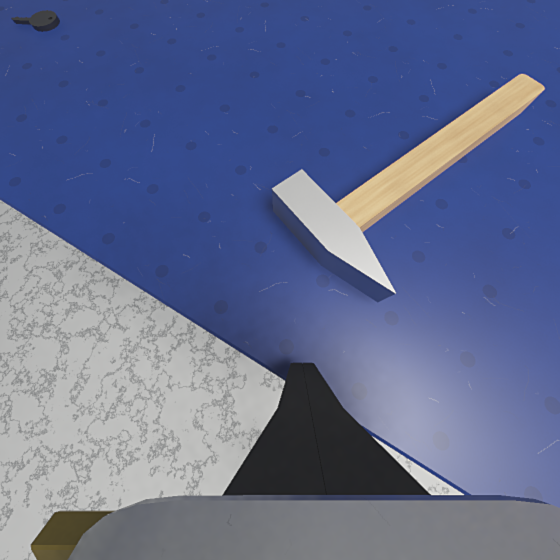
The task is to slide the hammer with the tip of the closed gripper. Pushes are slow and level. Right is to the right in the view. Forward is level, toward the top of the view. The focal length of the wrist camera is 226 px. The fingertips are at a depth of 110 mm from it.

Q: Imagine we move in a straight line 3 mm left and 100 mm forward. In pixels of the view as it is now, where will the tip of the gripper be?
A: (293, 194)

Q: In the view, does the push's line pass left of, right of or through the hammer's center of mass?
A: Left of it

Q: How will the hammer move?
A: It slides, and turns clockwise by about 15° (seen from above).

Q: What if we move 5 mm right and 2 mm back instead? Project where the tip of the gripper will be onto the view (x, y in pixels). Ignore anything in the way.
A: (312, 371)
